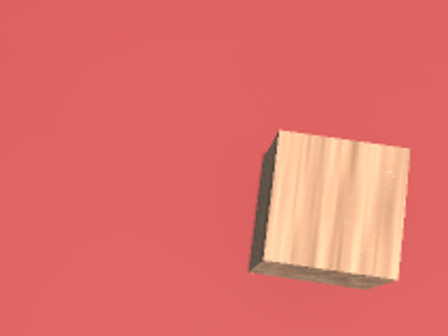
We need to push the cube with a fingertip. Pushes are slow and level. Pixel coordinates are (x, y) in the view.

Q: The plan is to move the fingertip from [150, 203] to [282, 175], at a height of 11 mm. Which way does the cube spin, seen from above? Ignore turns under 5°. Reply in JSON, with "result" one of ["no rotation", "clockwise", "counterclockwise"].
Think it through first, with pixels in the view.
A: In the view, it goes mostly right.
The center of mass is at [324, 214].
The push's line passes above the center of mass.
Pushing right, above the center of mass, turns it clockwise.
Answer: {"result": "clockwise"}
